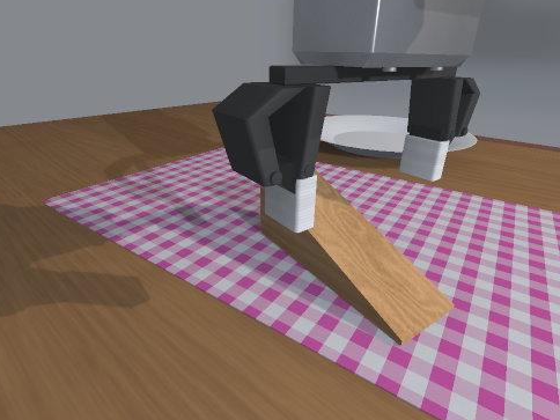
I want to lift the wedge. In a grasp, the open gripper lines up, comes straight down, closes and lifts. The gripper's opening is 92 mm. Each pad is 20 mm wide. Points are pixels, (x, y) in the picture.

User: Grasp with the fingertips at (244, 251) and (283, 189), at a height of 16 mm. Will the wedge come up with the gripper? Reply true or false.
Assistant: false
